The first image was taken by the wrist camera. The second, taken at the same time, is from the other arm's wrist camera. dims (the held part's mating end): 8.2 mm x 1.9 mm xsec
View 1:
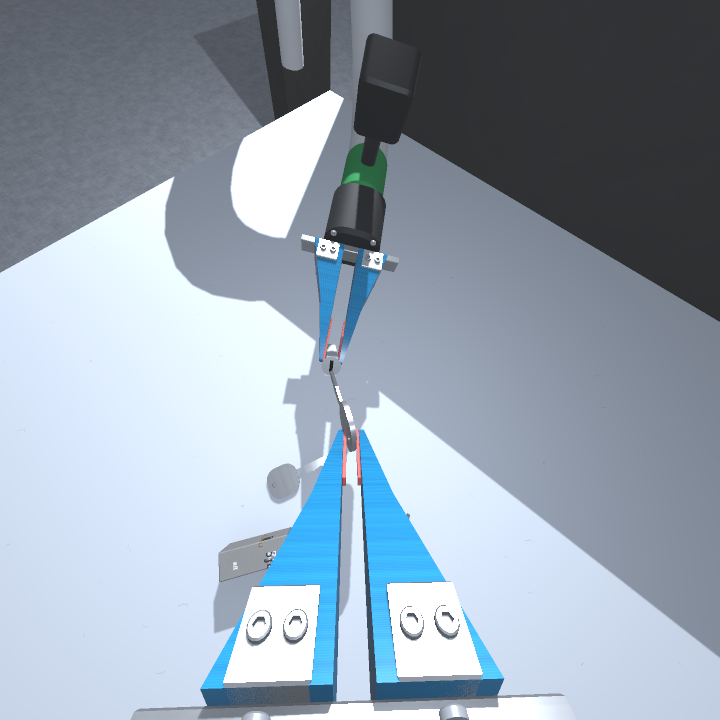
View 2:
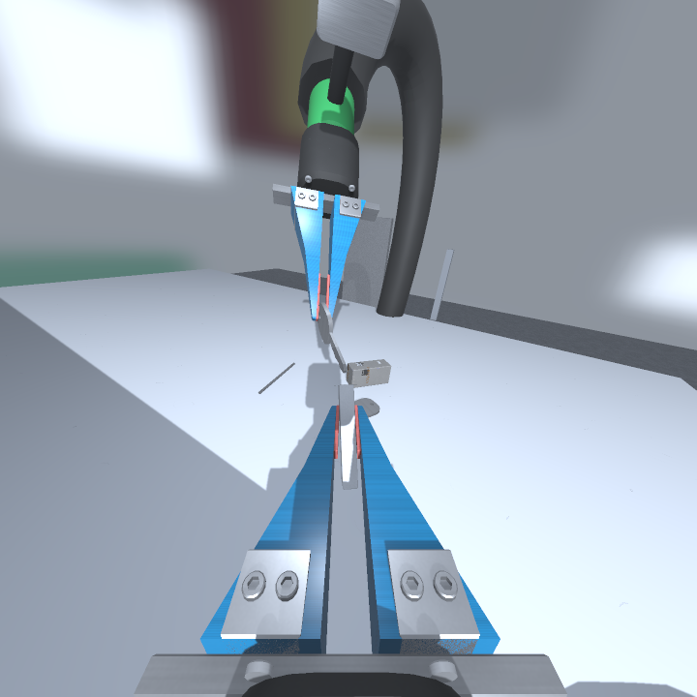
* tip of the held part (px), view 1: (331, 371)
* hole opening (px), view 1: (331, 366)
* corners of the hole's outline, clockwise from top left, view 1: (330, 360), (333, 360), (332, 372), (328, 371)
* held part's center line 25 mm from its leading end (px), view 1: (339, 400)
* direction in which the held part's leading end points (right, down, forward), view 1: [-0.29, -0.71, 0.65]
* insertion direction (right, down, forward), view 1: [-0.12, -0.23, 0.97]
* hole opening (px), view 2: (345, 385)
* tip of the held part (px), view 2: (345, 371)
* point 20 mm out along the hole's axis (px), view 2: (344, 352)
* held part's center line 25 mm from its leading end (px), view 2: (332, 342)
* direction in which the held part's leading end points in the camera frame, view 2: [0.33, 0.75, -0.57]
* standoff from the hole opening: 8.1 mm
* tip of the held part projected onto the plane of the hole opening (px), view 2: (345, 384)
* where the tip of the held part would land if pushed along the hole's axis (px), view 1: (330, 369)
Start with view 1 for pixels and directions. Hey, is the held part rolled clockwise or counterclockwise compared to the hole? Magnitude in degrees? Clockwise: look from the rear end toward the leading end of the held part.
11 degrees counterclockwise
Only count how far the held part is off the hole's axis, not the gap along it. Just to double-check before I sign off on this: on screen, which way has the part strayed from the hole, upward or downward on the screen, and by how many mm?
Downward, 2.1 mm
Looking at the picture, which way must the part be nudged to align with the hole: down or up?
Up
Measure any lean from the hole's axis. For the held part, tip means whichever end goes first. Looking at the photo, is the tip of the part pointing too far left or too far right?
It's pointing too far left.
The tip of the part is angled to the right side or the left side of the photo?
It is angled to the left side.
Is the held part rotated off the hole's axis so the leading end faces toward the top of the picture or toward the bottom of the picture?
up
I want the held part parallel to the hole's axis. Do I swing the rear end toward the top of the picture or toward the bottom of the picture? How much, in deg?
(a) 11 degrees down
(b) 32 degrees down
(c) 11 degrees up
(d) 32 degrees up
d
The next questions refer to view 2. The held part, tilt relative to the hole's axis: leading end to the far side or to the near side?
near side
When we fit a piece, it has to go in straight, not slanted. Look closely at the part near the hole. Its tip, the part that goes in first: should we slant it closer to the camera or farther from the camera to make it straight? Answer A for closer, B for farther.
B
